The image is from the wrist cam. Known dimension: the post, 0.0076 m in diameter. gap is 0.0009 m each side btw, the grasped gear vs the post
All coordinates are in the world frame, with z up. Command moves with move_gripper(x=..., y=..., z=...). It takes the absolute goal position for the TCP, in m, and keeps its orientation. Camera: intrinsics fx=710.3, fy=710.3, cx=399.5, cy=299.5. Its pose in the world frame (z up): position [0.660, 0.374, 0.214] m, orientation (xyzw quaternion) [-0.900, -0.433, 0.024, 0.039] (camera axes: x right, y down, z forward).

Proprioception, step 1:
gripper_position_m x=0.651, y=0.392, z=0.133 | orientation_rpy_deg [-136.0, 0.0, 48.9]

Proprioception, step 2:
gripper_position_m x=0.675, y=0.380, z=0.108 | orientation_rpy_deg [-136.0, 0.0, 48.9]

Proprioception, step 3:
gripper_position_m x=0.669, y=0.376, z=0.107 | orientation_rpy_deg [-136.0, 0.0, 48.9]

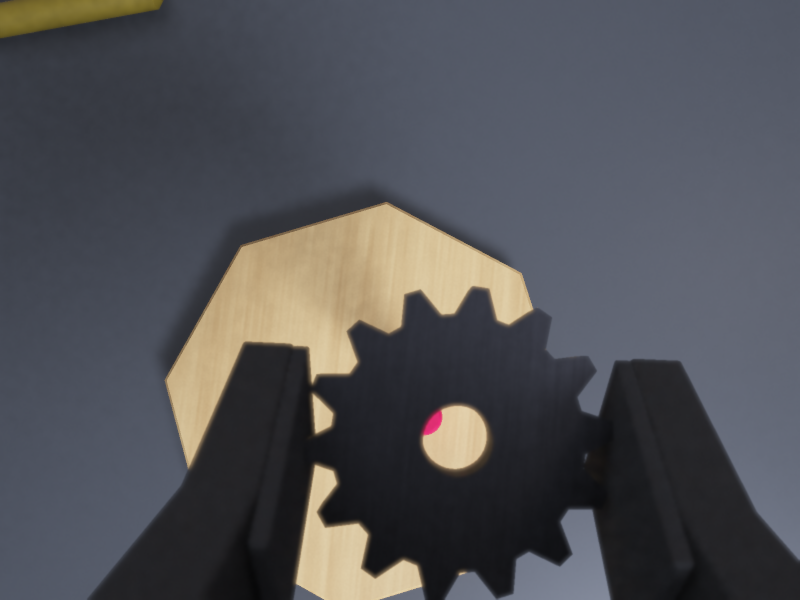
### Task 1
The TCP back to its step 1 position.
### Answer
move_gripper(x=0.651, y=0.392, z=0.133)
